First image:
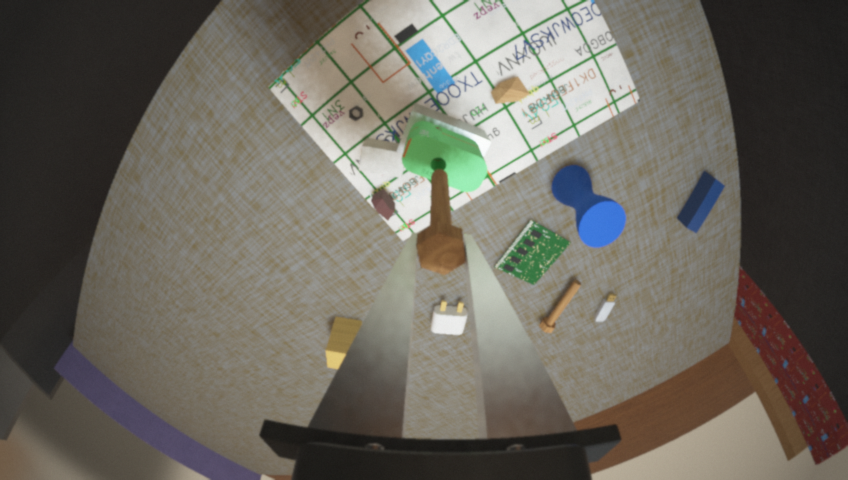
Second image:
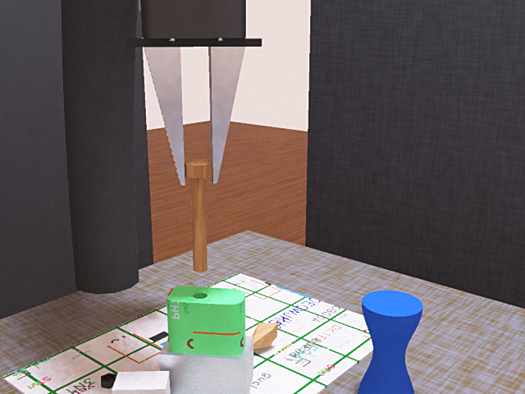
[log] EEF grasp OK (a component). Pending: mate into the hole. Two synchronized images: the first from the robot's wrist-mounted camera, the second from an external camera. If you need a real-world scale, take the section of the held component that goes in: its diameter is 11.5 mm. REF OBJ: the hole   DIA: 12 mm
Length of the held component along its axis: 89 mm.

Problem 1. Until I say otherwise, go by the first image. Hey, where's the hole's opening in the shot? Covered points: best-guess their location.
(438, 164)

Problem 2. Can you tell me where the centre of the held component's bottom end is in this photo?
(439, 177)

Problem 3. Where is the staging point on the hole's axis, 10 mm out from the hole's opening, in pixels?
(438, 169)

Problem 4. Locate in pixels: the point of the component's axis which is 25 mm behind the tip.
(440, 192)

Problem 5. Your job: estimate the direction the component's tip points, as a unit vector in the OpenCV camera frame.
[0.03, -0.55, 0.83]

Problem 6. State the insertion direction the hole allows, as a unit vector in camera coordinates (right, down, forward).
[0.03, -0.55, 0.83]

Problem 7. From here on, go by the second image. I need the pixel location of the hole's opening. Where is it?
(200, 295)

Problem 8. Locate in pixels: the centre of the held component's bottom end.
(200, 269)

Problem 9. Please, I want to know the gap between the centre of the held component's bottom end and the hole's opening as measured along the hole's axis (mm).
23.3 mm

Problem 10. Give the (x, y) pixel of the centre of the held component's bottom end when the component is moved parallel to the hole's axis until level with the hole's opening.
(201, 295)

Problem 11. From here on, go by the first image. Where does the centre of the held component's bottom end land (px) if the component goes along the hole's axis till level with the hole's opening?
(439, 165)
